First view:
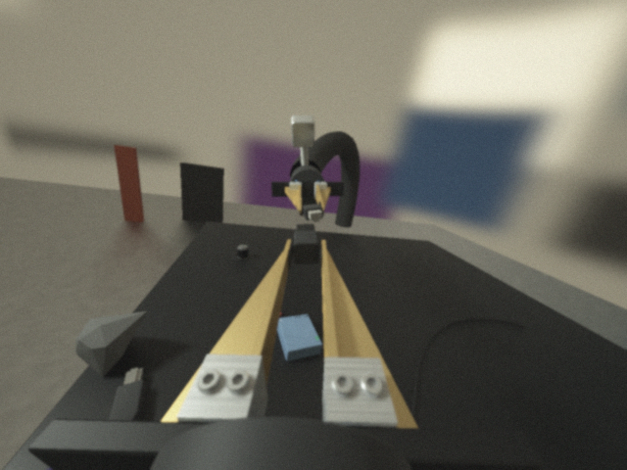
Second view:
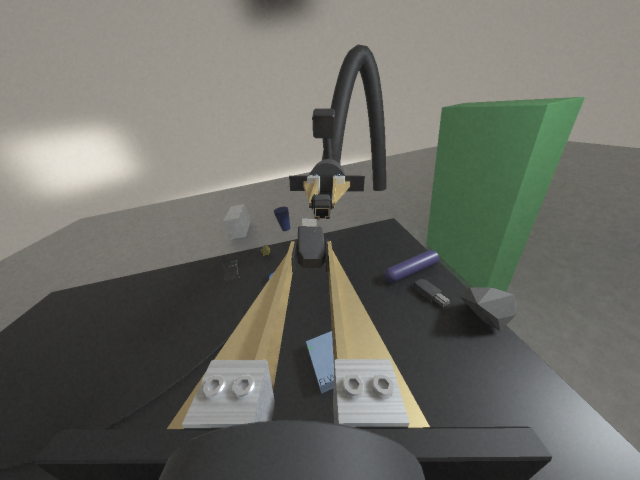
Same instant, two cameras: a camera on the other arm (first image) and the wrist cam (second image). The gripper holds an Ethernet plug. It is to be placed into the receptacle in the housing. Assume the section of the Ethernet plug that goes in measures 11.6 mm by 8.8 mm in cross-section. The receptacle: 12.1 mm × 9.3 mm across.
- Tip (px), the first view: [316, 216]
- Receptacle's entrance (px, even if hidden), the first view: [305, 231]
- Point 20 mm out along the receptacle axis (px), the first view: [304, 222]
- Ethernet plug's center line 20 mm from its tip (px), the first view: [313, 213]
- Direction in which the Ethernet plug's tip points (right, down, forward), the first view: [0.14, 0.25, -0.96]
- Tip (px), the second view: [308, 222]
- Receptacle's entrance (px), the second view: [322, 212]
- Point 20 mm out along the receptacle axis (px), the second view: [322, 219]
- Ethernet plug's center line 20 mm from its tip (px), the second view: [310, 236]
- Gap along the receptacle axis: 30 mm
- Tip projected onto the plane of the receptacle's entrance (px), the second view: [310, 210]
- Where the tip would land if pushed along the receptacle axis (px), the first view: [319, 229]
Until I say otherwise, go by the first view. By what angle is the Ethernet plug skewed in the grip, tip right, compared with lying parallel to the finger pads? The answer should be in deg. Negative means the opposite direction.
4
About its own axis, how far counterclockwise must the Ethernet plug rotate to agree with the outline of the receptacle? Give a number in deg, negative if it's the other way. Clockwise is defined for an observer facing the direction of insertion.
5
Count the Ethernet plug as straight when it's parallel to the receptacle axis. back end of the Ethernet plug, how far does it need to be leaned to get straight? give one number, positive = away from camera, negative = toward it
-11°
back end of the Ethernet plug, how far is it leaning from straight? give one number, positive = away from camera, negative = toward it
+11°
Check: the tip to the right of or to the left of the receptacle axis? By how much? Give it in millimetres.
11 mm right
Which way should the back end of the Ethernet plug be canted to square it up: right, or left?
It should be canted right.
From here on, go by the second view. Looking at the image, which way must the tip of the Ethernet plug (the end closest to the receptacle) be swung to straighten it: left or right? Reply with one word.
right
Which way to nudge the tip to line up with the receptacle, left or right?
Right
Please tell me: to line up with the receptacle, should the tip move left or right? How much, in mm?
11 mm right
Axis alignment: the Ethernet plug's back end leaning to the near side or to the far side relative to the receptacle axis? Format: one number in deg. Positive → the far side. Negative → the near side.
12
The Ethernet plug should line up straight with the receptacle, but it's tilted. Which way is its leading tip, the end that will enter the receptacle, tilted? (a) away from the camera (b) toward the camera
b
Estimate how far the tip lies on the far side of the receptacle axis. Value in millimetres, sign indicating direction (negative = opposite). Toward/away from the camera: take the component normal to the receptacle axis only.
-1
